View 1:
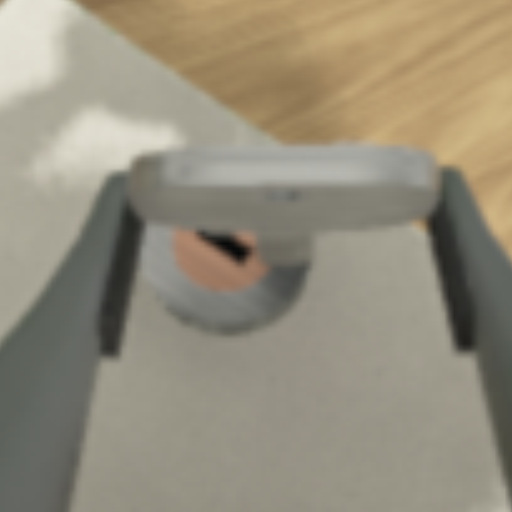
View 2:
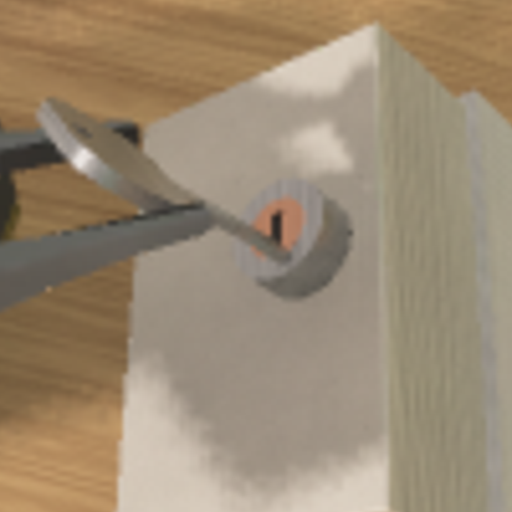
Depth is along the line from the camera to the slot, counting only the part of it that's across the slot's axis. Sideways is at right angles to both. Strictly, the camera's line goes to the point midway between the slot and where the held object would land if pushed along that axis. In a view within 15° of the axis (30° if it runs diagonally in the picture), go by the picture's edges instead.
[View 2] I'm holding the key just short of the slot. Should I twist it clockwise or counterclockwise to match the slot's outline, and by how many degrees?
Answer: Clockwise, 36 degrees.
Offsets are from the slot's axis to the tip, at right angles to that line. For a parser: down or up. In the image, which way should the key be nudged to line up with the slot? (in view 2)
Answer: up
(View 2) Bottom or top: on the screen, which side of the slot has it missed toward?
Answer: bottom
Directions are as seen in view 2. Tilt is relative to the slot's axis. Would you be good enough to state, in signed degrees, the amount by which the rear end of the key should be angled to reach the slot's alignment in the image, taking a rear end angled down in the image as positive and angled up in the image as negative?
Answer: -4°
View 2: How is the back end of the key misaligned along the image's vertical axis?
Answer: Tilted down
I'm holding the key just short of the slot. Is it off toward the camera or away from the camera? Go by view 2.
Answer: It's off toward the camera.
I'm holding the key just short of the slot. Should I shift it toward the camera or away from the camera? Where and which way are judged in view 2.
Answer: I should shift it away from the camera.
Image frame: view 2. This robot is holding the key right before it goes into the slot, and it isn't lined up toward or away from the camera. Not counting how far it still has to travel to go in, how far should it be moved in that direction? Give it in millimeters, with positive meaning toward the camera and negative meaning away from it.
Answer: -6.8 mm
